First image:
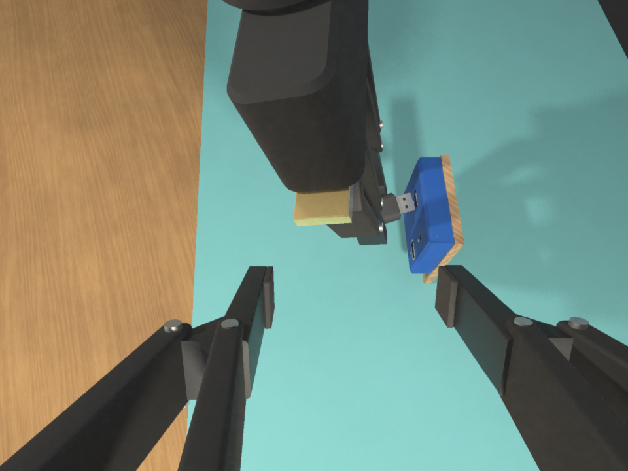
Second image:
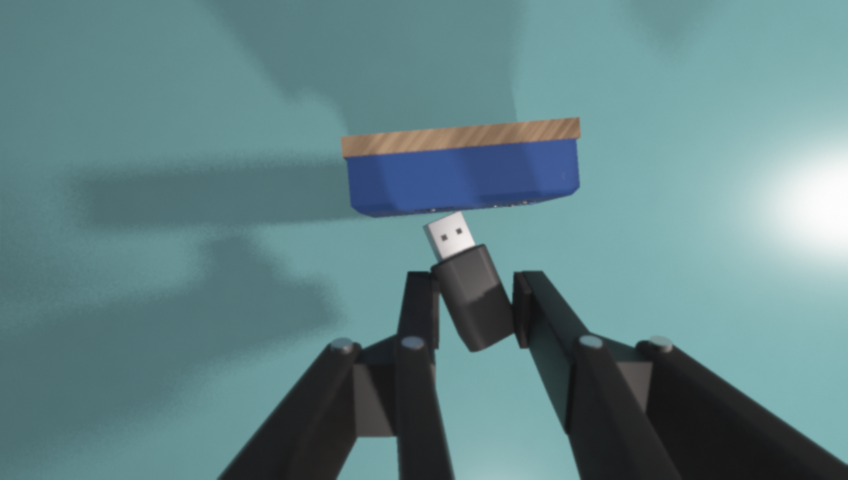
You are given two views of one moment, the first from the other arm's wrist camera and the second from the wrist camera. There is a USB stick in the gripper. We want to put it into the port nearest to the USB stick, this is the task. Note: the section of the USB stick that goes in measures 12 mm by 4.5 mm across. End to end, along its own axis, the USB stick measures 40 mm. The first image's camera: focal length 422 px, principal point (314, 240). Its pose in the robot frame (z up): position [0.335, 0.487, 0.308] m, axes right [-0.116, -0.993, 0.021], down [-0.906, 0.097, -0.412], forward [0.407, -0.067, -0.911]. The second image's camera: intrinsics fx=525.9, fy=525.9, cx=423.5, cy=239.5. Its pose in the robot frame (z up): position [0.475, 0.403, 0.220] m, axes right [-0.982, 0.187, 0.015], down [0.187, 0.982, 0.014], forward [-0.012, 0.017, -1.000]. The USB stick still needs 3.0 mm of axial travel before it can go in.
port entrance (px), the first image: (415, 198)
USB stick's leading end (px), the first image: (411, 201)
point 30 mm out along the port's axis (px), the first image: (371, 198)
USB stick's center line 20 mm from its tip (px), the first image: (384, 209)
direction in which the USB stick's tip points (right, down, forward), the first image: [0.94, -0.28, 0.18]
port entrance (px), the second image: (432, 209)
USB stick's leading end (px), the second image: (441, 218)
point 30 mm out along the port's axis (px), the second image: (440, 307)
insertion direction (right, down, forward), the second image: [-0.08, -1.00, -0.02]
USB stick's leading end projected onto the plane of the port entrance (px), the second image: (440, 208)
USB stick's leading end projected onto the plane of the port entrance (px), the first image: (416, 201)
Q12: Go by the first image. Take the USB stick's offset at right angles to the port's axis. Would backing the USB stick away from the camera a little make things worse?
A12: No
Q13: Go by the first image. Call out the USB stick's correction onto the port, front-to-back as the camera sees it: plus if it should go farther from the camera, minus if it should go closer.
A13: +1.7 mm
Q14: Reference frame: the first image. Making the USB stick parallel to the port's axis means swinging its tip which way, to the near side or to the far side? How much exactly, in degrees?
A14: near side, 11 degrees
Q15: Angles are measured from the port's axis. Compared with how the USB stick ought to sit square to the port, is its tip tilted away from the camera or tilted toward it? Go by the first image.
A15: Away from the camera
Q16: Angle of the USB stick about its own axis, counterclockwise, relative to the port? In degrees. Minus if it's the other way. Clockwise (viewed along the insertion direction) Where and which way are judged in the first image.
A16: -21
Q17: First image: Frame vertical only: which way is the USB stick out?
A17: Toward the bottom
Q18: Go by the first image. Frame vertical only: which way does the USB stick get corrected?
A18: Toward the top
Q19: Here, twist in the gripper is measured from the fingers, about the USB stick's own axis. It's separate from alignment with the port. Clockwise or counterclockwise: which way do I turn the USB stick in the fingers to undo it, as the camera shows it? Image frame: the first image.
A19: counterclockwise
